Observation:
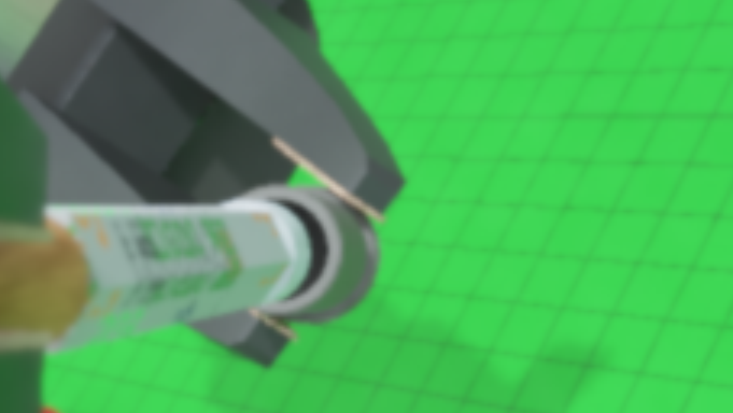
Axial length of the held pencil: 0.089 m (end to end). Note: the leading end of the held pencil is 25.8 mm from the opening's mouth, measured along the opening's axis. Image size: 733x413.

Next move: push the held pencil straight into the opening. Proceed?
Not yet. Tilt the held pencil's back end 2° to the right and 3° toward the top of the picture, pivoting on its leading end. Shift the held pencil 2.9 mm to the left and 1.0 mm toward the top of the picture. Then guide it straight in.

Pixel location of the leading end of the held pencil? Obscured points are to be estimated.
x=260, y=252

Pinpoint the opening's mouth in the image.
x=276, y=250

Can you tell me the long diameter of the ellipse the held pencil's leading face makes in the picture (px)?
82 px

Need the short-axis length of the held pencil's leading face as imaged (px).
81 px

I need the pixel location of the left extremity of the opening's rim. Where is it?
x=224, y=250

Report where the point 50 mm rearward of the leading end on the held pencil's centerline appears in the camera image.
x=106, y=270

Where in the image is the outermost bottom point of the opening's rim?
x=276, y=302

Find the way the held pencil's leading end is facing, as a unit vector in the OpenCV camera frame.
[0.38, -0.03, 0.92]

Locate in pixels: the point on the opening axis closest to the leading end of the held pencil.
x=231, y=243

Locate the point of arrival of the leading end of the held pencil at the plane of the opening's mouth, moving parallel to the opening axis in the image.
x=301, y=258
